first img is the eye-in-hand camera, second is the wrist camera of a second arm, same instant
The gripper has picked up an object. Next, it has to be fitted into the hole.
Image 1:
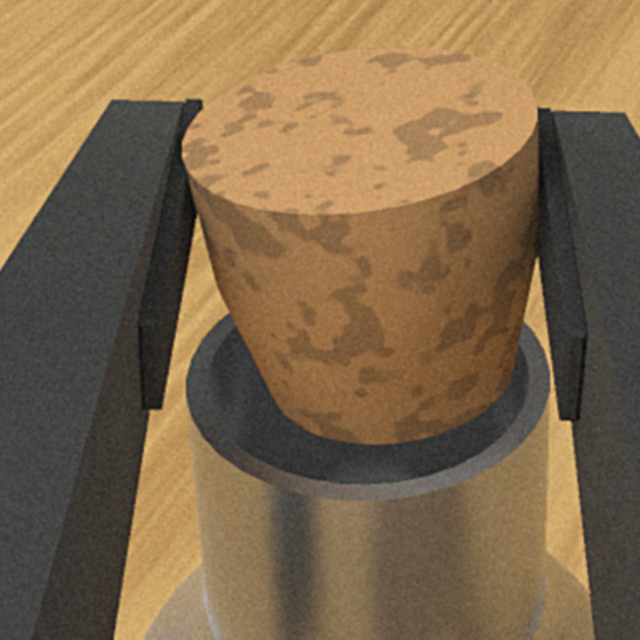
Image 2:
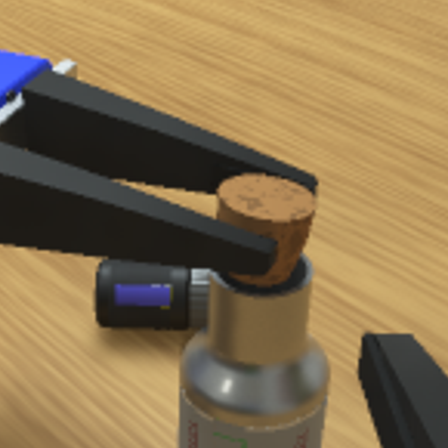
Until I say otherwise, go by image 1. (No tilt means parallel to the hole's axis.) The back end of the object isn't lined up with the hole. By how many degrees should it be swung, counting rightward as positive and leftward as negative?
+5.2°
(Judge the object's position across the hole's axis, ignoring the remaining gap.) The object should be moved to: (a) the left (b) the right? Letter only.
a
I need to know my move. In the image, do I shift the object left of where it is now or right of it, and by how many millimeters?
Left of it, 2.2 mm
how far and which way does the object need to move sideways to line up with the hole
2.2 mm left
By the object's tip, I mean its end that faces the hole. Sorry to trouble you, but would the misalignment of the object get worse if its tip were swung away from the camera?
No
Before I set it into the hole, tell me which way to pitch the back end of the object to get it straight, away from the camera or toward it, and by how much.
Toward the camera by 3.8°
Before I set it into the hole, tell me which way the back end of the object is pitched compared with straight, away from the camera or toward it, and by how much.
Away from the camera by 3.8°
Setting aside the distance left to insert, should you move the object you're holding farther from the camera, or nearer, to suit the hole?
Farther
